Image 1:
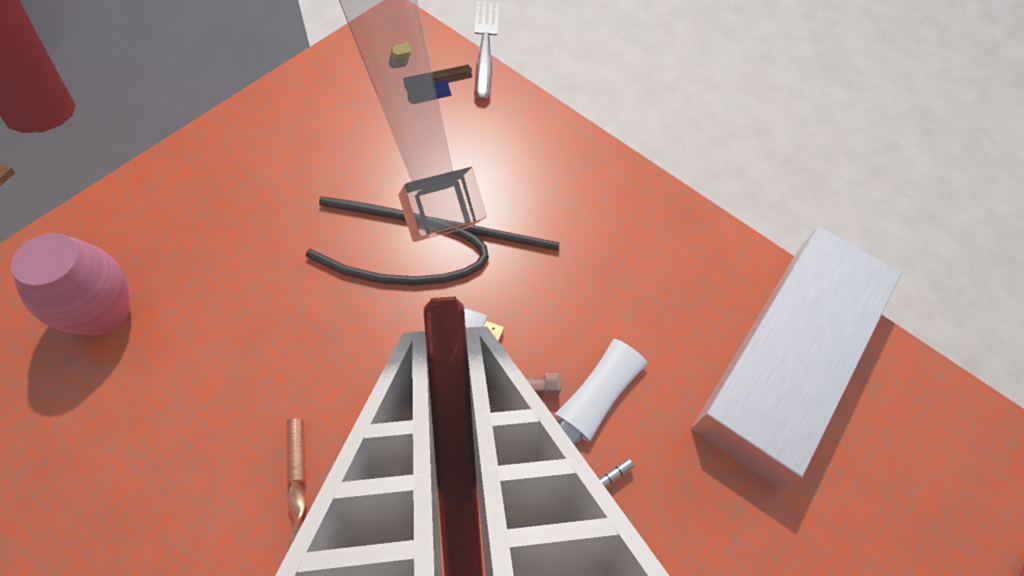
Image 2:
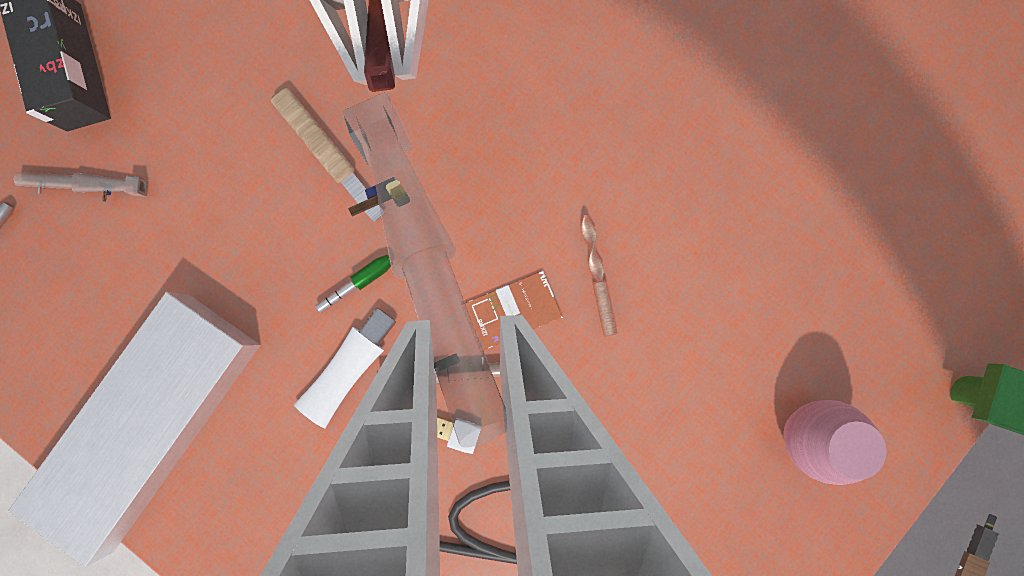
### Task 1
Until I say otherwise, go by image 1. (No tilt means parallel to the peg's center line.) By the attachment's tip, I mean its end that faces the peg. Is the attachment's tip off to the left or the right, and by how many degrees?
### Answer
The right, 13°

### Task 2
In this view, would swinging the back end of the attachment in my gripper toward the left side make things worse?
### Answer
Yes

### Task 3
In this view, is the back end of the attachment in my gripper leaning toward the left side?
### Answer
Yes

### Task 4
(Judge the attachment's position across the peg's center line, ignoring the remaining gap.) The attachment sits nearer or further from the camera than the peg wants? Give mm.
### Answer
Further, 2.7 mm.

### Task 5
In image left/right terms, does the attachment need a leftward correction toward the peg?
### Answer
Yes

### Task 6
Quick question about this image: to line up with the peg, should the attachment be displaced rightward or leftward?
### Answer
It should be displaced leftward.

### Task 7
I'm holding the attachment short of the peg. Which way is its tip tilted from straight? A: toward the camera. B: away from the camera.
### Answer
A

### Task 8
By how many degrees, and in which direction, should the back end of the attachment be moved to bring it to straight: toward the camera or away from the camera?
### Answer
7°, toward the camera
